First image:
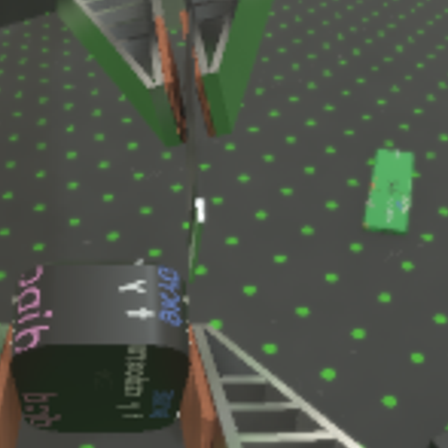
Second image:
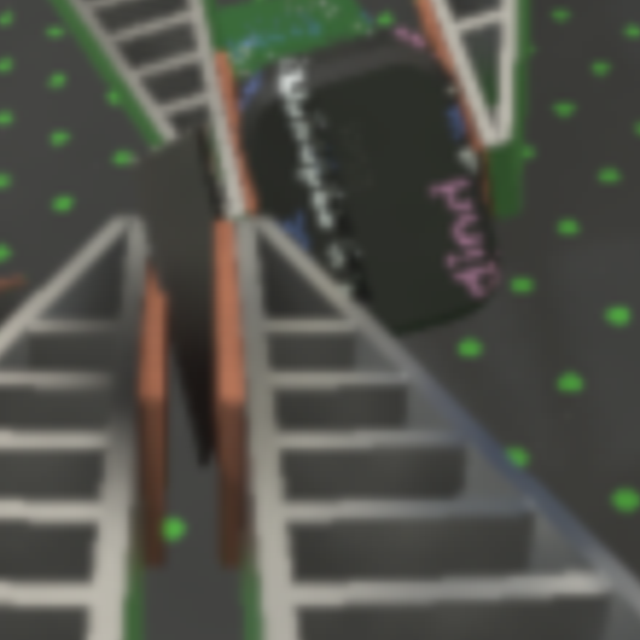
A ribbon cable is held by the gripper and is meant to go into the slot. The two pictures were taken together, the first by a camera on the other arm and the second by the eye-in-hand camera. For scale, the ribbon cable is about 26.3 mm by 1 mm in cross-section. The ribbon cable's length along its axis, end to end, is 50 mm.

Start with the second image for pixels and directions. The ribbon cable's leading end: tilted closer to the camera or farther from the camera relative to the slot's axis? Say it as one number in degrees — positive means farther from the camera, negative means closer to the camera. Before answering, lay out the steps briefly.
Leading end at (227, 231)
30 mm back along its center line: (196, 276)
If it were straight, that would be at (219, 319)
The difference has a component of 42.8 px closer to the camera
At about 9.76 px/mm, that's 42.8 / 9.76 = 4.4 mm
Its back end leans asin(4.4 / 30) = 8° that way, so its leading end points farther from the camera
So: 8
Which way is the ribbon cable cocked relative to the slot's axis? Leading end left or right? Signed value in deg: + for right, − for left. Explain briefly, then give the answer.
Leading end at (227, 231)
30 mm back along its center line: (196, 276)
If it were straight, that would be at (219, 319)
The difference has a component of 19.7 px left
At about 10.32 px/mm, that's 19.7 / 10.32 = 1.9 mm
Its back end leans asin(1.9 / 30) = 4° that way, so its leading end points right
So: 4
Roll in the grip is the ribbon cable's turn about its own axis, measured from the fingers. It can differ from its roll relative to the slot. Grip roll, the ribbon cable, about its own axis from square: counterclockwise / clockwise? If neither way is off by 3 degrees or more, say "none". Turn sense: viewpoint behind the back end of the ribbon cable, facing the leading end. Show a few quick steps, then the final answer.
Across its leading end, its midline runs from (202, 124) to (251, 336)
Square in the fingers, that would run from (227, 121) to (226, 339)
So it's rolled about 13° counterclockwise
So: counterclockwise
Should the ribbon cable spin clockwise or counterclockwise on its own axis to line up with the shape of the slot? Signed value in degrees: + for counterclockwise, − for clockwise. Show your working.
Across its leading end, its midline runs from (202, 124) to (251, 336)
Matched to the slot, that would run from (196, 126) to (257, 335)
So it's rolled about 3° clockwise
So: 3
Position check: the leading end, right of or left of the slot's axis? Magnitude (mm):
13.5 mm left
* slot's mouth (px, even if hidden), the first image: (124, 310)
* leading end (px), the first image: (195, 254)
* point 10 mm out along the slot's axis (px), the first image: (123, 263)
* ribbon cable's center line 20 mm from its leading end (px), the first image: (192, 162)
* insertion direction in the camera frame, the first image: [0.00, 0.85, -0.53]
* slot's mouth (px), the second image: (337, 208)
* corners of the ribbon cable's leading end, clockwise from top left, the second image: (198, 125), (206, 123), (255, 336), (247, 337)
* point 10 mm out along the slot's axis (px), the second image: (341, 231)
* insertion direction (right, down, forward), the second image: [0.02, -0.24, 0.97]
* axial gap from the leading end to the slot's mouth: 9.6 mm
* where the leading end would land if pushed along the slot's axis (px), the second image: (229, 210)
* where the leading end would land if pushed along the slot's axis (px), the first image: (199, 300)
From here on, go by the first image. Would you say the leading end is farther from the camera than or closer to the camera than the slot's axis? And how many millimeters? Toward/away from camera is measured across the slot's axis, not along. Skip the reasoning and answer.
2.2 mm closer
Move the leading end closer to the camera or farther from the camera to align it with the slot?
farther
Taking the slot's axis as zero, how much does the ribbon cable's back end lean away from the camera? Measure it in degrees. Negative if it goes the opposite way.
-9
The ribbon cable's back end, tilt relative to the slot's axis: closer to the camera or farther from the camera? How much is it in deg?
9 degrees closer
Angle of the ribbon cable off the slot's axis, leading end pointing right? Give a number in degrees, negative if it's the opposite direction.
-3
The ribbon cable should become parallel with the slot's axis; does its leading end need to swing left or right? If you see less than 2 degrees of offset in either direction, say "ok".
right
